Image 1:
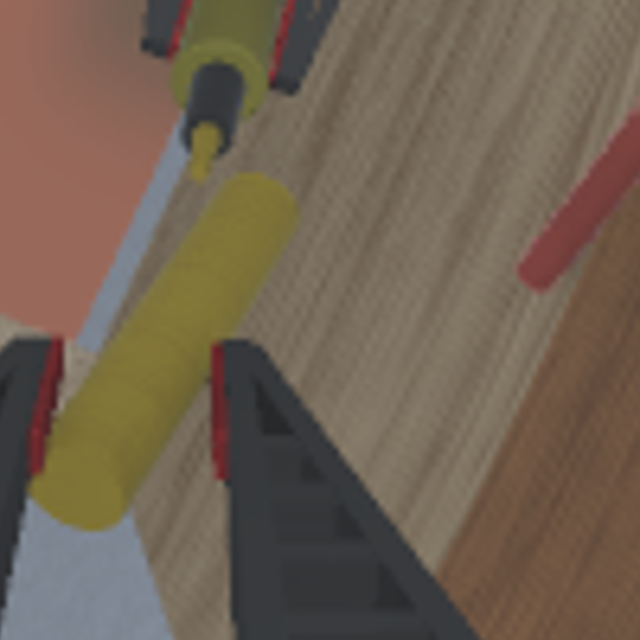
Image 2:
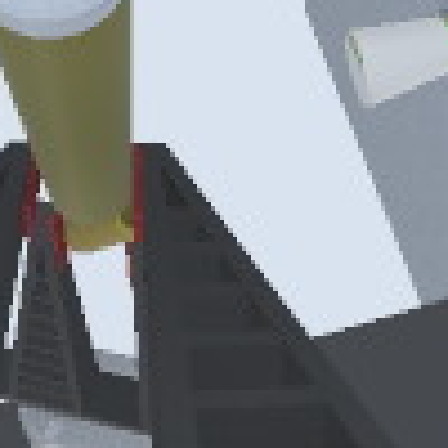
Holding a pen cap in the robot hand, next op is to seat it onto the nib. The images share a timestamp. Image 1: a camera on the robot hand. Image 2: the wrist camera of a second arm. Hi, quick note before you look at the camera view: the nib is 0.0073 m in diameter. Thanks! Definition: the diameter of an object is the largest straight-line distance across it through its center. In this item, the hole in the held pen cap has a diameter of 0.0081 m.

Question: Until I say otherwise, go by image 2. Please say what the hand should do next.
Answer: Tilt the pen cap's back end 14° right and 5° toward the bottom of the picture, pivoting on its leading end. Shift the pen cap 7.8 mm left and 0.9 mm toward the bottom of the picture. Then guide it straight on.
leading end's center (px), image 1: (257, 209)
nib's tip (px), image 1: (198, 174)
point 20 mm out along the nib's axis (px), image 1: (176, 271)
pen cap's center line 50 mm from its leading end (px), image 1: (74, 488)
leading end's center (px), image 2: (140, 208)
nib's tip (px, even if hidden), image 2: (94, 211)
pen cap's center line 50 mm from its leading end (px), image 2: (83, 230)
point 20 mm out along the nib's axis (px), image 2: (98, 230)
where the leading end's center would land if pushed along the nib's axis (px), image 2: (140, 206)
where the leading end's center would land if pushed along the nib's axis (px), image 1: (259, 198)

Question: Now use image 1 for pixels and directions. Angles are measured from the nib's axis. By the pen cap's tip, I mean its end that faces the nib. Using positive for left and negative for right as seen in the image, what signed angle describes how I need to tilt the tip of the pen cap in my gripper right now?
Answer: 14°

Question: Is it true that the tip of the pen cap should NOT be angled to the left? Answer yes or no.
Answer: no

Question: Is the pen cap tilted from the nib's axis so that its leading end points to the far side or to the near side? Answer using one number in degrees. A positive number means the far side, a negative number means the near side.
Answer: -3

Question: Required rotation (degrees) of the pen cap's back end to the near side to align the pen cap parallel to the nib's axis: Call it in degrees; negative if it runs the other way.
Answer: 3
